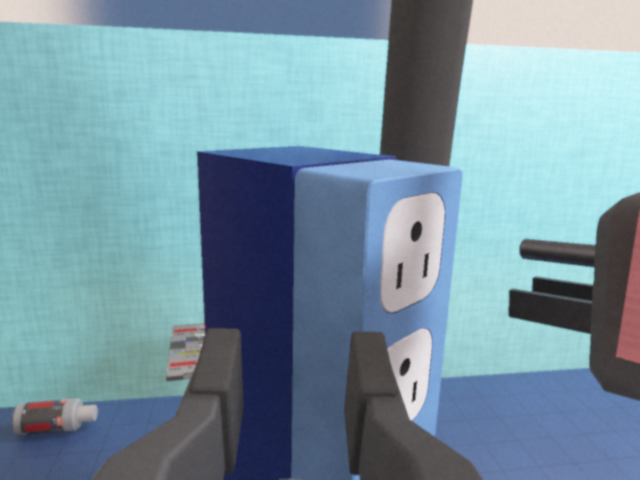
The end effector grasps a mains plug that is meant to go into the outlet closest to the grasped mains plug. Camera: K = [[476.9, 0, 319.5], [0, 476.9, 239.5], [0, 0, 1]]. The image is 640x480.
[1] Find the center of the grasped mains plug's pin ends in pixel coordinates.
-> (521, 273)
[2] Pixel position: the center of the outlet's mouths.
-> (414, 252)
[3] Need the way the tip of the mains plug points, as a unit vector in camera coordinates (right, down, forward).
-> [-0.70, -0.09, 0.70]
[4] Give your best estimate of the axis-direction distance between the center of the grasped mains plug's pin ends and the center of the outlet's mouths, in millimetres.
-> 28.9
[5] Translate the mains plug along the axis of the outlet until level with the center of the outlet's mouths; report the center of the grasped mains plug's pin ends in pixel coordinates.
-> (414, 246)
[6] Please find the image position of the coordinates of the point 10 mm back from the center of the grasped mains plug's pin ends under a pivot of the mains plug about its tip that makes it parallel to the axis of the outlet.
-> (568, 285)
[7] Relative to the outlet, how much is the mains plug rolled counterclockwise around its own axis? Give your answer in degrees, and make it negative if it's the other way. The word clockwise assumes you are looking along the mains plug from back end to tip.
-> -1
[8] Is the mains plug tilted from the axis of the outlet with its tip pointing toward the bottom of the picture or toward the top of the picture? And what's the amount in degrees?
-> 6 degrees down
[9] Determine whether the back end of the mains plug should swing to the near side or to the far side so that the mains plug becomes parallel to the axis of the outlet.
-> Far side
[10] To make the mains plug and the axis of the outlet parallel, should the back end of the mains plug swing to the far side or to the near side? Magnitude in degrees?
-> 3 degrees to the far side
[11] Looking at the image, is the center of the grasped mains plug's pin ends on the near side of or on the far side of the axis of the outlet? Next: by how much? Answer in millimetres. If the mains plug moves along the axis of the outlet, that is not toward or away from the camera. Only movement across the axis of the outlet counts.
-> 1.0 mm to the near side
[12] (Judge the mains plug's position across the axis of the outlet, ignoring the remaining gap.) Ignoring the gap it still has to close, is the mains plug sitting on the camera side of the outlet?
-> Yes
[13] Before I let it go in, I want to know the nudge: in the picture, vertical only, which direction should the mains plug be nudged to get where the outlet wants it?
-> Down
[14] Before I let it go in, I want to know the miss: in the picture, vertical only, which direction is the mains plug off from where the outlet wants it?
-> Up
